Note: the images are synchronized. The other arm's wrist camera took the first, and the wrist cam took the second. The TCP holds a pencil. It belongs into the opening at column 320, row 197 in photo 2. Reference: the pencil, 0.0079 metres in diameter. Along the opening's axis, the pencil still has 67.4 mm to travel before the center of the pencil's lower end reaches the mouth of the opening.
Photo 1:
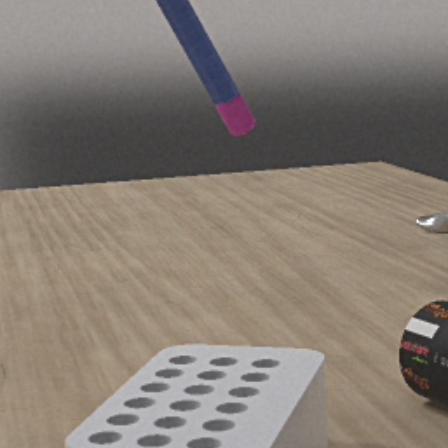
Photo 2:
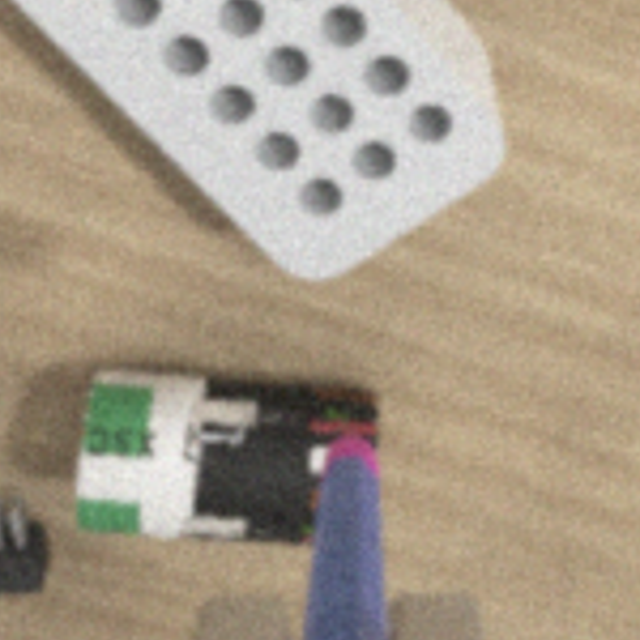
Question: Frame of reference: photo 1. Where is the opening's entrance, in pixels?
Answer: (265, 363)

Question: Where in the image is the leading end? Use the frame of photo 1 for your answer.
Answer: (244, 129)

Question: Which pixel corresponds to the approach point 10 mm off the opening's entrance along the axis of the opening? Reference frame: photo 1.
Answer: (264, 329)

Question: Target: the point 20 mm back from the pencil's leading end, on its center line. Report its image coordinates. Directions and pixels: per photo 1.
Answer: (212, 72)

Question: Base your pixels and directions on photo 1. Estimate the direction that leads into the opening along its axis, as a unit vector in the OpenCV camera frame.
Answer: [0.05, 1.00, 0.08]

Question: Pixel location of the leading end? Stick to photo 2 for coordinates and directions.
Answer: (350, 463)

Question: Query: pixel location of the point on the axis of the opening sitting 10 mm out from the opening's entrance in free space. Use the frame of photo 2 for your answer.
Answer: (320, 228)

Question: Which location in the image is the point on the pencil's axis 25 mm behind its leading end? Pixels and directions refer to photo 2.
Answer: (348, 508)

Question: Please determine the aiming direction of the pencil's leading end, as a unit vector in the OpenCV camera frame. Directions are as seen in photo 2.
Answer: [-0.01, 0.10, 1.00]

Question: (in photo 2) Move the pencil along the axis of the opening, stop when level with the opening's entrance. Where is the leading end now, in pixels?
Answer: (348, 195)

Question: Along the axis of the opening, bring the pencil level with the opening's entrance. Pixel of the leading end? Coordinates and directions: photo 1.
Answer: (254, 359)

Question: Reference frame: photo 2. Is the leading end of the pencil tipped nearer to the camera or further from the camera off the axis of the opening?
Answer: Further

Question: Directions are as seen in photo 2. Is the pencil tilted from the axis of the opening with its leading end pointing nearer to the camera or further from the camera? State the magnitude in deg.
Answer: 32 deg further

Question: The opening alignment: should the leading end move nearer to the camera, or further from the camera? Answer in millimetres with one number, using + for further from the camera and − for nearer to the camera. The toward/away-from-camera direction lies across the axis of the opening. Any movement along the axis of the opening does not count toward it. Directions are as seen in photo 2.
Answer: 0.3

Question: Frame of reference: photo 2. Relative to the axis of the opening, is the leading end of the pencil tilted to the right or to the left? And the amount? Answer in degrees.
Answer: 1 deg right
